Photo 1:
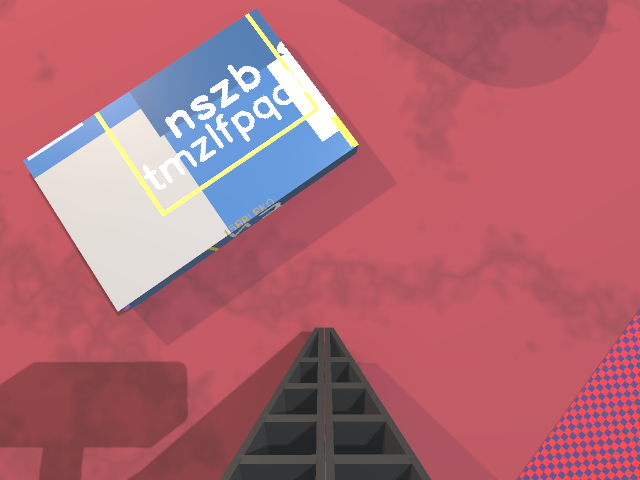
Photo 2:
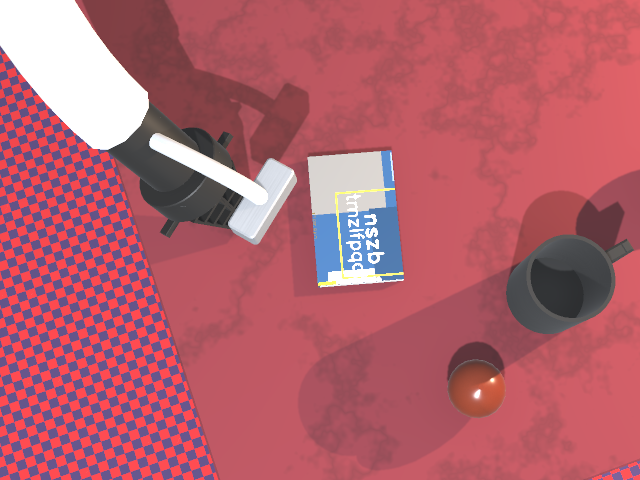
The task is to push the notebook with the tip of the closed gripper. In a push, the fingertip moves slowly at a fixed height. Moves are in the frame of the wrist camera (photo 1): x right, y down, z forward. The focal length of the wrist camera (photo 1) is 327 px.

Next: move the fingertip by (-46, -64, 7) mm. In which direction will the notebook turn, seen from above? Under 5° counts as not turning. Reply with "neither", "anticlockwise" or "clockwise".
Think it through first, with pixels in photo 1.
The push goes from (324, 342) to (223, 196).
In photo 1, it goes mostly up.
The center of mass is at (195, 156).
The push's line passes through the center of mass.
Pushing up, through the center of mass, slides it with almost no turn.
Answer: neither
